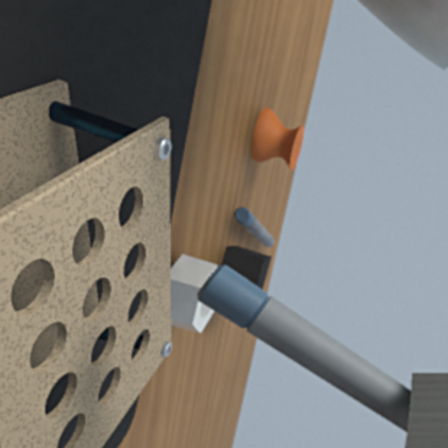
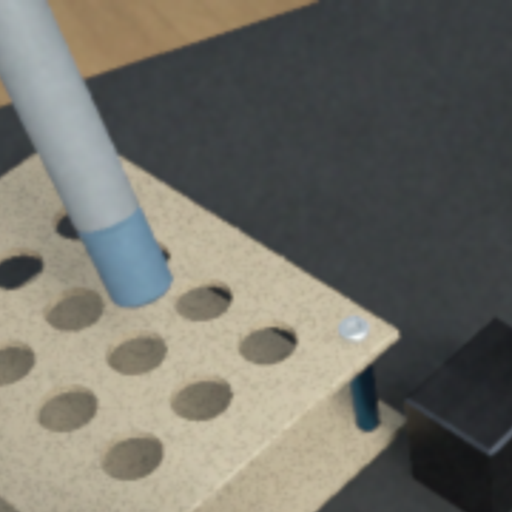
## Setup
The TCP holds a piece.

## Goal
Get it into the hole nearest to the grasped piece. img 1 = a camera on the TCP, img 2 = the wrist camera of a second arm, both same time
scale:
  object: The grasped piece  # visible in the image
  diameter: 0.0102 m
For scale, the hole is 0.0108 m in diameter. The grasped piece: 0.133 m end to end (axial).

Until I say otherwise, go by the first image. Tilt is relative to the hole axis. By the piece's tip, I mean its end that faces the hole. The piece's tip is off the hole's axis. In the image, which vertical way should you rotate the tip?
Down

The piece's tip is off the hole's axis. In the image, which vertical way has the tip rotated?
Up
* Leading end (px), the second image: (145, 294)
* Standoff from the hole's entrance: 23.8 mm
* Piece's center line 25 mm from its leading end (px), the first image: (299, 340)
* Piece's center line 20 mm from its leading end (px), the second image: (86, 171)
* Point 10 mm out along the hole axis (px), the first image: (138, 257)
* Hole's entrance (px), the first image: (89, 242)
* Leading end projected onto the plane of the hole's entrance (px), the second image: (179, 397)
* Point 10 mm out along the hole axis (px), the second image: (188, 356)
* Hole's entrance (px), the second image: (201, 397)

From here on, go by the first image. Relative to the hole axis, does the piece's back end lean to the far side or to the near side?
Far side

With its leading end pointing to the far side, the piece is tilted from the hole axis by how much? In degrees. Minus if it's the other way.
-11

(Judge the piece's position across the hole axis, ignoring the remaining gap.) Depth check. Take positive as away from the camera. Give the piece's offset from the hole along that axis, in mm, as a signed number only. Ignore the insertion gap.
+3.7

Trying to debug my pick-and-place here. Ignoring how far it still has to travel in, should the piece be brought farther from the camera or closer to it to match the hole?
Closer

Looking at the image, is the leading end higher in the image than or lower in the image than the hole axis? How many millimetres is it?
0.5 mm lower
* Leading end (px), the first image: (208, 280)
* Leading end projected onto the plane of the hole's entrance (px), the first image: (97, 247)
